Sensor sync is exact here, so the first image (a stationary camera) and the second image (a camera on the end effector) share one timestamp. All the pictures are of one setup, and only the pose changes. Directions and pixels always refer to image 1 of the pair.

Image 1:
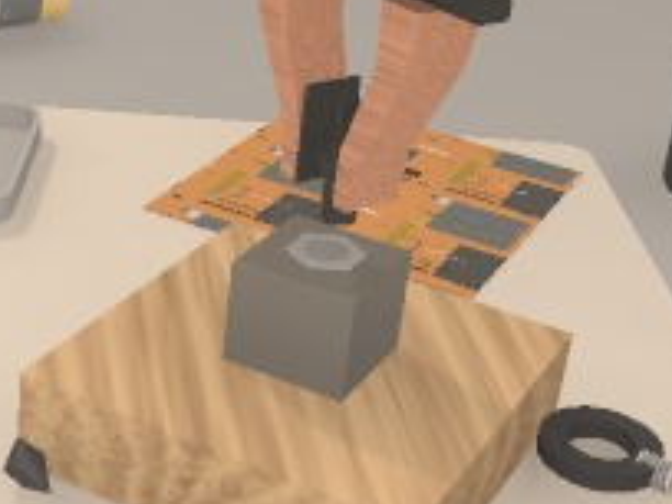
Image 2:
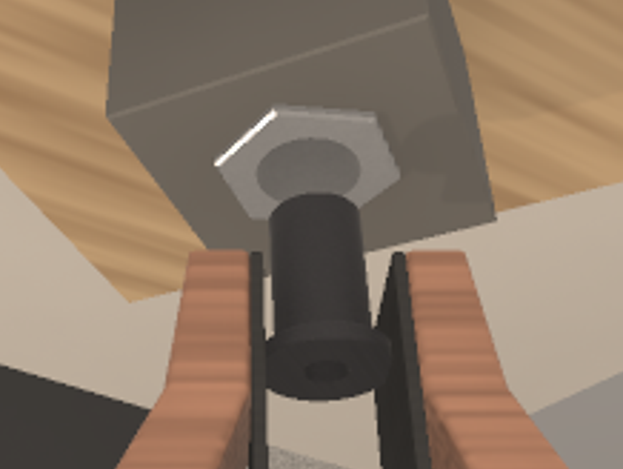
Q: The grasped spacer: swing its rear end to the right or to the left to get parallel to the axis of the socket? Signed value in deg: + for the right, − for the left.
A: 0
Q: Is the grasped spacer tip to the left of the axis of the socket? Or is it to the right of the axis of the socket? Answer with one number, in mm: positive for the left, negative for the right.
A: -2.0
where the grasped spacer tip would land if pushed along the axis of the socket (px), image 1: (333, 247)
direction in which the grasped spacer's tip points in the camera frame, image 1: [-0.08, 0.88, 0.47]
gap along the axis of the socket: 9.2 mm

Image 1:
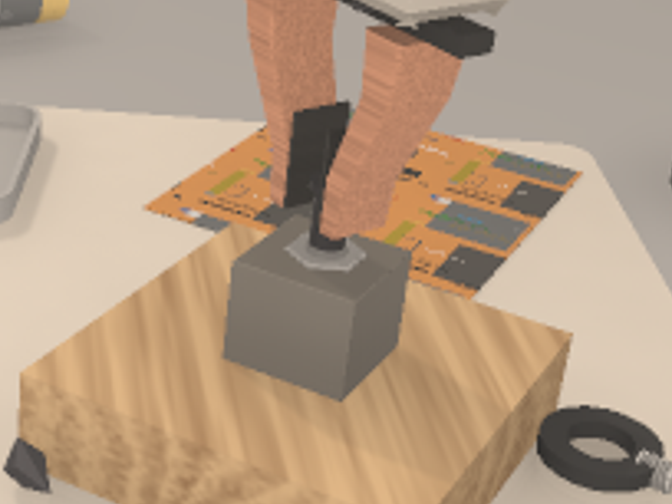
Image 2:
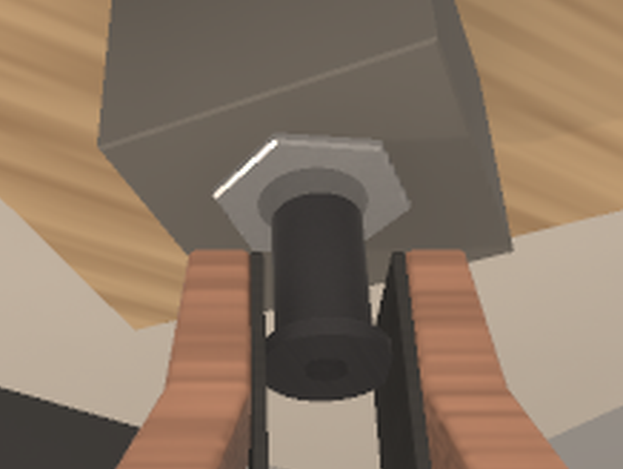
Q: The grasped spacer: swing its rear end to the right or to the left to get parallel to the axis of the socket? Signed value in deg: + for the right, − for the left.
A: 0
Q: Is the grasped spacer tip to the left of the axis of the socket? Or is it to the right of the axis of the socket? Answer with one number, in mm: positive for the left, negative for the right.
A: 0.1
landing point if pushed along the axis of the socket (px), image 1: (326, 250)
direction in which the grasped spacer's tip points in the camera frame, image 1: [-0.09, 0.89, 0.45]
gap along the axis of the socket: 2.2 mm

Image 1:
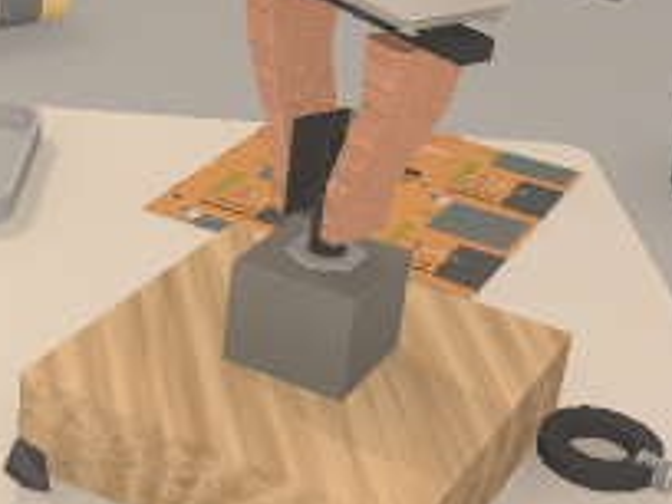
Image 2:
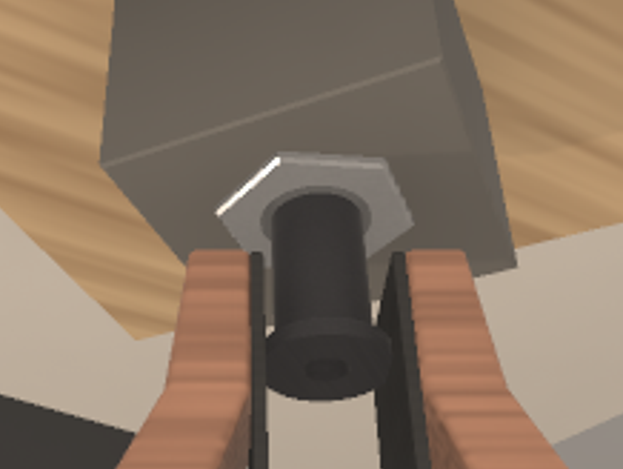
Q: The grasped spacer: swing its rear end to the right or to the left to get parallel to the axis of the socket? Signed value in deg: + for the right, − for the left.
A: 0
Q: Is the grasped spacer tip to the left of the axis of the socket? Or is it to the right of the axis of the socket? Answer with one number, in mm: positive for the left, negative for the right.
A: -0.1
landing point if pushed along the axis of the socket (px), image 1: (326, 249)
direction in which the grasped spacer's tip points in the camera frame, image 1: [-0.09, 0.89, 0.46]
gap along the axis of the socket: 0.2 mm

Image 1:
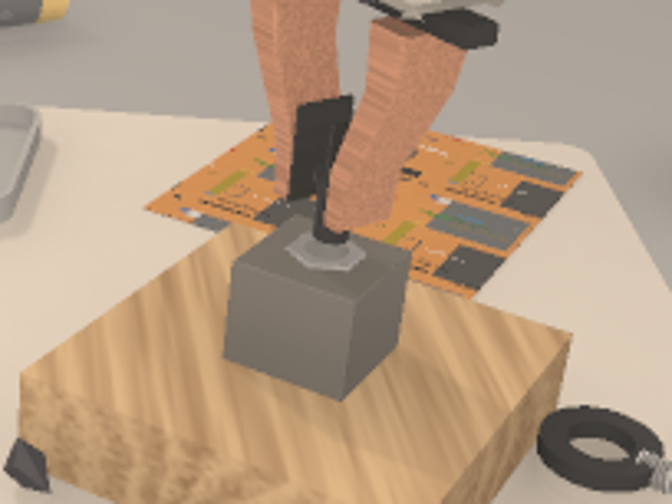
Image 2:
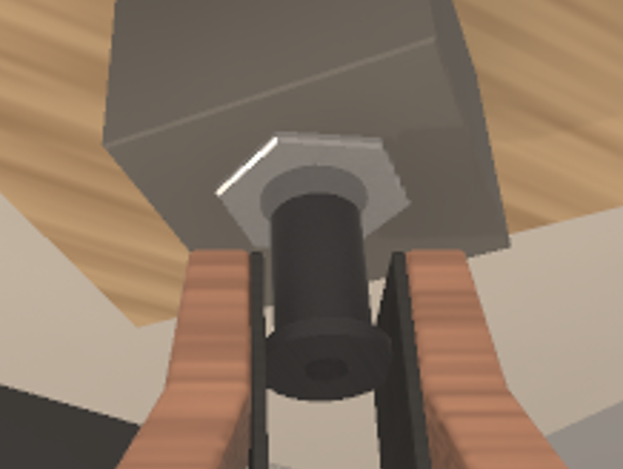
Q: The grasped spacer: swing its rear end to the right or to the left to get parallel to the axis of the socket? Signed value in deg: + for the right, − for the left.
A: 0
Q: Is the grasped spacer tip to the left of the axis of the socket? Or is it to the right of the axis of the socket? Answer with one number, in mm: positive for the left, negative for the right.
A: -0.7
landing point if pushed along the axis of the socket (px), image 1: (328, 248)
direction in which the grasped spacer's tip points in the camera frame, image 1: [-0.10, 0.88, 0.46]
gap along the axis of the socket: 3.8 mm

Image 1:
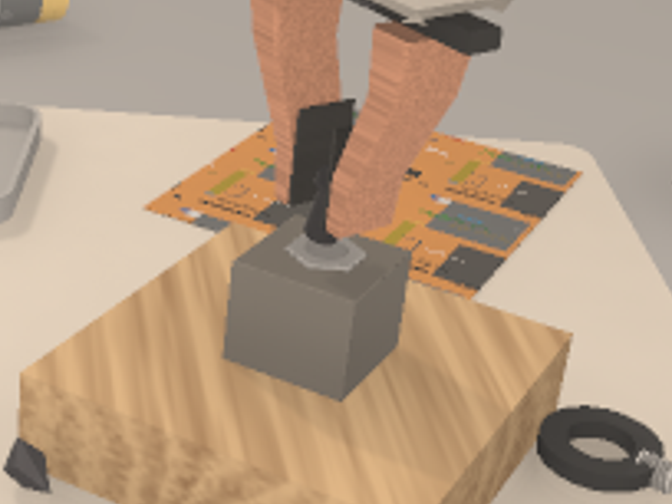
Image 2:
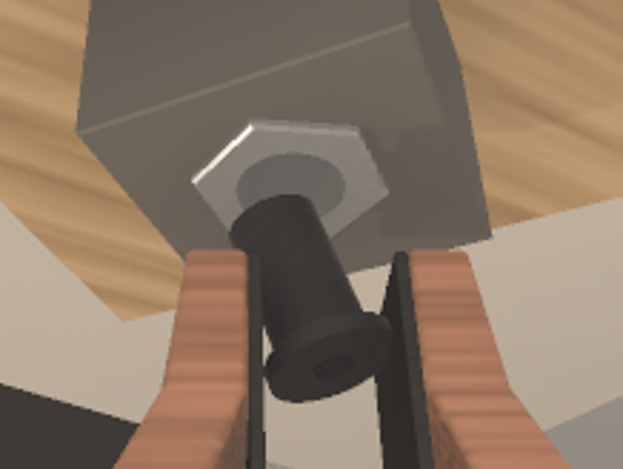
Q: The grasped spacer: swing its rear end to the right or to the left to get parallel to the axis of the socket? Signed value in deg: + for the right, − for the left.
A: -11
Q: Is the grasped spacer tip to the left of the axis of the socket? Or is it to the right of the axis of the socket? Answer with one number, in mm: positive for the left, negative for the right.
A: 2.0
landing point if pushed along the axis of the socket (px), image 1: (319, 246)
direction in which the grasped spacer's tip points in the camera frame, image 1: [-0.26, 0.71, 0.65]
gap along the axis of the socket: 4.4 mm
